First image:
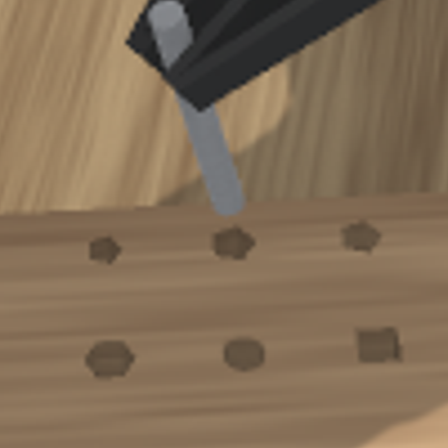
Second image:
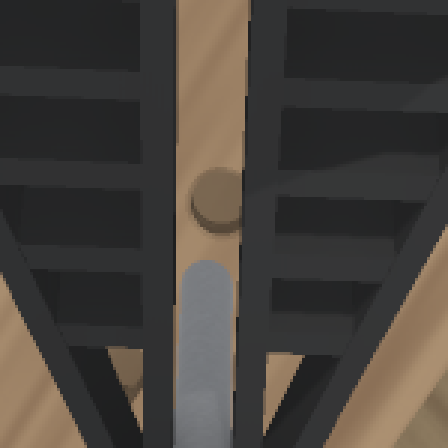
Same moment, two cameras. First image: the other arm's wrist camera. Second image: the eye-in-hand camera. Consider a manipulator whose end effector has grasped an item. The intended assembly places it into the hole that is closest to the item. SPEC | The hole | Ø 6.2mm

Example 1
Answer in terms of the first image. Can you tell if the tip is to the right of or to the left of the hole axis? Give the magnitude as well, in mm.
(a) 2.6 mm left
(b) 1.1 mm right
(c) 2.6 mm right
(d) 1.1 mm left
a

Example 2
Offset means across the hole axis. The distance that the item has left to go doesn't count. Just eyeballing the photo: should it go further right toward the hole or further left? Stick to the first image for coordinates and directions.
It should go further right.

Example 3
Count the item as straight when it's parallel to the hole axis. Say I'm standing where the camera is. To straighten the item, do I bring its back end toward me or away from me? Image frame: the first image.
Away

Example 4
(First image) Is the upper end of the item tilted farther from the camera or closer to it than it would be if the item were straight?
closer

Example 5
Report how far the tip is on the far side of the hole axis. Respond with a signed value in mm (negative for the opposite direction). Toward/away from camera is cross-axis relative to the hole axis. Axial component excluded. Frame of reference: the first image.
-0.3

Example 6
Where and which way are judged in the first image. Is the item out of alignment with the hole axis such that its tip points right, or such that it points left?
Right

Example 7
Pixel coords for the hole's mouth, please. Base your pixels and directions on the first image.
(244, 352)

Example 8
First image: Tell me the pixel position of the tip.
(228, 202)

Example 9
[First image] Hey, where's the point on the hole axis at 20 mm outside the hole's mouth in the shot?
(246, 264)

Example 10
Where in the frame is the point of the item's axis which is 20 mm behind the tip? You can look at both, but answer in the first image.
(201, 118)

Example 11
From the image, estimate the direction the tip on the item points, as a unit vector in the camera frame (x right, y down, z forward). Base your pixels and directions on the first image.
[0.21, 0.61, 0.77]

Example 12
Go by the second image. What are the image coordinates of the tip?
(206, 284)

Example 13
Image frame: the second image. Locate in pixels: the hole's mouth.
(221, 204)

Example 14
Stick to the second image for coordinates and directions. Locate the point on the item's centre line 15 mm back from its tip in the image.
(204, 359)

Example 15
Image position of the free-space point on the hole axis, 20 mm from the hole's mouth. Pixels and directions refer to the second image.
(221, 234)

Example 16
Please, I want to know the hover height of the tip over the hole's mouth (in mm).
33.3

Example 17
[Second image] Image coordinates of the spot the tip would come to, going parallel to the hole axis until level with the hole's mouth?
(208, 226)

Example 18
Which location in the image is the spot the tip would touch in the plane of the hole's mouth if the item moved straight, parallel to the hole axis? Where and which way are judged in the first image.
(227, 353)
